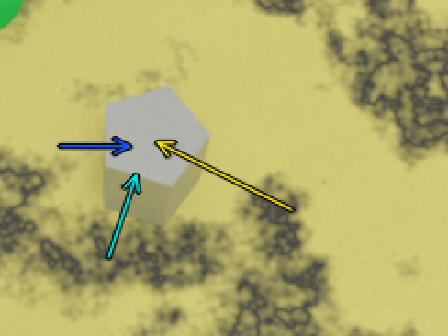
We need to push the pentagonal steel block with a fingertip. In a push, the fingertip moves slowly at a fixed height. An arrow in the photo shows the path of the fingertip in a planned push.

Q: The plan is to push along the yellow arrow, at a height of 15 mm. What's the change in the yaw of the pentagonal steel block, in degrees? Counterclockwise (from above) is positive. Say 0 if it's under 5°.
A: 44
